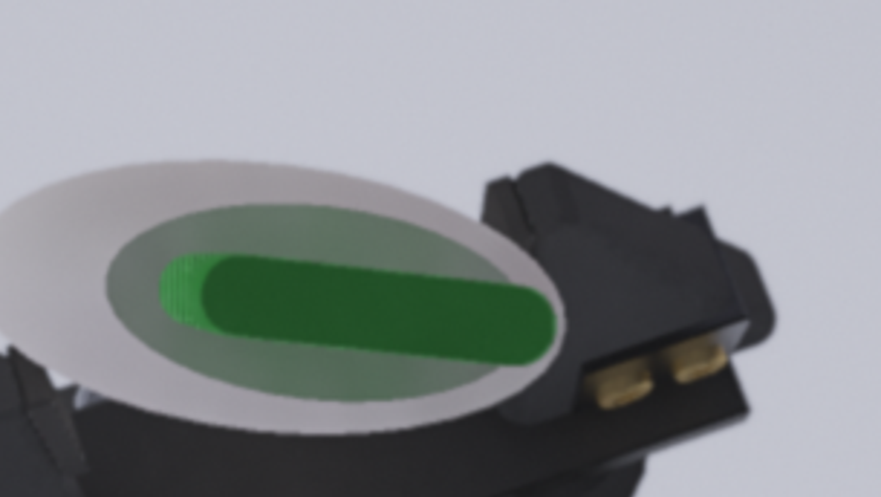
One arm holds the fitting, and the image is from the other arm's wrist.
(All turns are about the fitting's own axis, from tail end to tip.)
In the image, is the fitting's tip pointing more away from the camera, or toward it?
toward

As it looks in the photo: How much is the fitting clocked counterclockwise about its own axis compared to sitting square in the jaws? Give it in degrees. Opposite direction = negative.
-25

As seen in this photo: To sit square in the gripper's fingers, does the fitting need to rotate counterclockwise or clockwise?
counterclockwise

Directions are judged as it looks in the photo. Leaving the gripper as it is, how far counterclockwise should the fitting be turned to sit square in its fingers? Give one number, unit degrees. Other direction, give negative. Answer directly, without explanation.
25

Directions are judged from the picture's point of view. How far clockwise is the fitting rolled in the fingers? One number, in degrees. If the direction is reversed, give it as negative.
25
